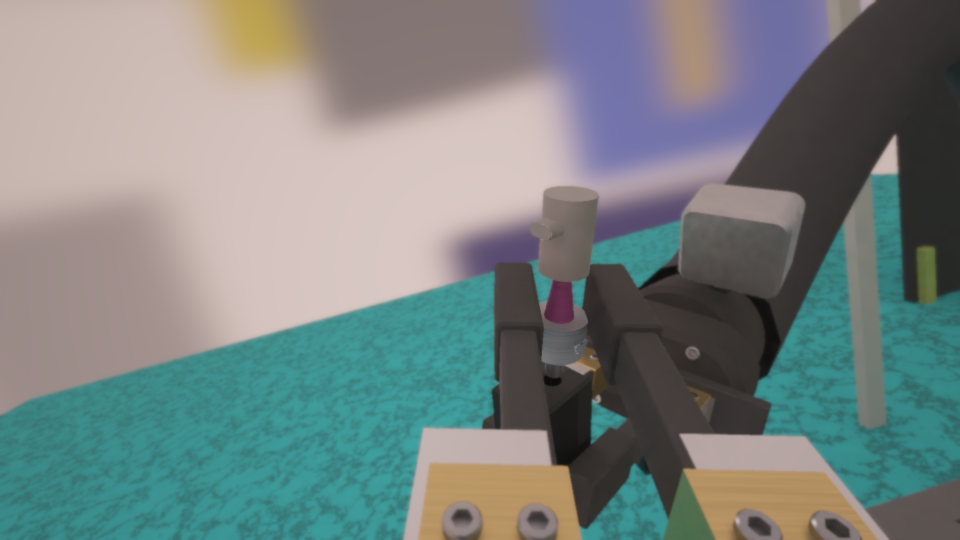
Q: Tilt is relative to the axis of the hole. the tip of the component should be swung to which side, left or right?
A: right

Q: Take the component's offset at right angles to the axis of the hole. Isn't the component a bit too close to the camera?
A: Yes

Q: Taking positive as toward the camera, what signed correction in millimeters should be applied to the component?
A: -2.9 mm
